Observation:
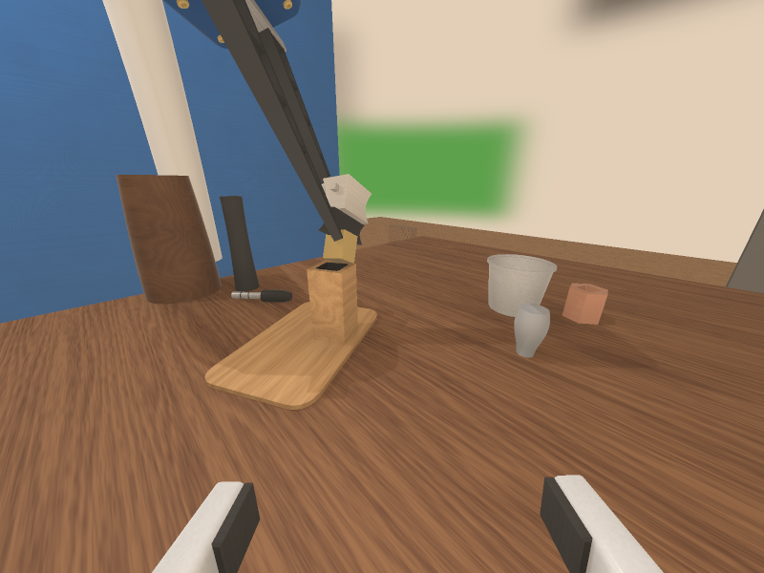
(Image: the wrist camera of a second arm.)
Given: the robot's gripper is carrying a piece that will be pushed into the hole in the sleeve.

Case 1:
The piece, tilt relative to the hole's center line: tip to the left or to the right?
Left
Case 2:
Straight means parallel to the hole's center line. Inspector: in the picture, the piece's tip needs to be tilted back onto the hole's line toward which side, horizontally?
Right
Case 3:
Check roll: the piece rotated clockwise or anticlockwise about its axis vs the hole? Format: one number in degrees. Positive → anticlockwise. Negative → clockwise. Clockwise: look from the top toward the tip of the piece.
-12
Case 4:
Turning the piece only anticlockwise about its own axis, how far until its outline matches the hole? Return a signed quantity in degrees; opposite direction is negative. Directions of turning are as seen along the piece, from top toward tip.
12
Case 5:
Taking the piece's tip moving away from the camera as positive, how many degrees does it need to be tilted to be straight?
25°
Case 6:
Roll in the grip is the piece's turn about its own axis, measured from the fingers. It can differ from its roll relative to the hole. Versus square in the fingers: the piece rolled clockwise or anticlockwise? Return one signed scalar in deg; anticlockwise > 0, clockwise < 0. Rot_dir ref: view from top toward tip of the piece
-32
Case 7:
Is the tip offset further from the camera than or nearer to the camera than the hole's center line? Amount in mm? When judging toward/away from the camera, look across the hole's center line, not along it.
Can't tell exactly from this view: probably between 8.0 mm nearer and 3.0 mm further. I'd look again from closer, or from another side.
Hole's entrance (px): (332, 266)
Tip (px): (338, 260)
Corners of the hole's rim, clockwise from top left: (315, 268), (327, 262), (347, 264), (337, 270)
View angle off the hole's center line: 73 deg
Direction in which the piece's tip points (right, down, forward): [-0.11, 0.99, -0.10]
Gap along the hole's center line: 4.1 mm
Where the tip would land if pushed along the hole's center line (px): (339, 267)
